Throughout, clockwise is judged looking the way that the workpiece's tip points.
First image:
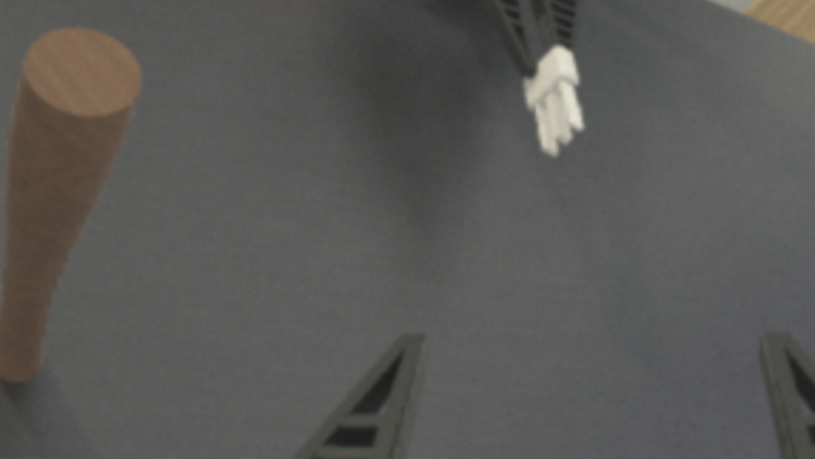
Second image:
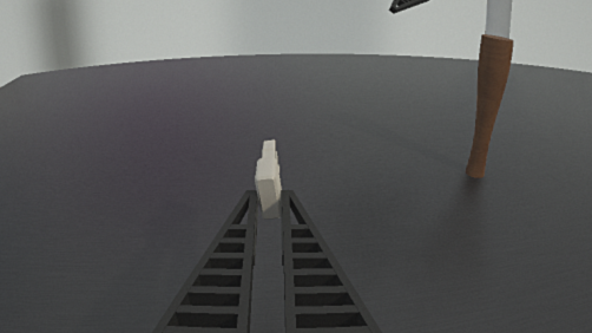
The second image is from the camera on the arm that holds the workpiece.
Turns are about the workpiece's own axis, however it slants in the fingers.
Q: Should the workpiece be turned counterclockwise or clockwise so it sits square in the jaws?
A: Clockwise

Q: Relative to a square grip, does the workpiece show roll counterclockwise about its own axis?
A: Yes

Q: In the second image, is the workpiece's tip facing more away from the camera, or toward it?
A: Away
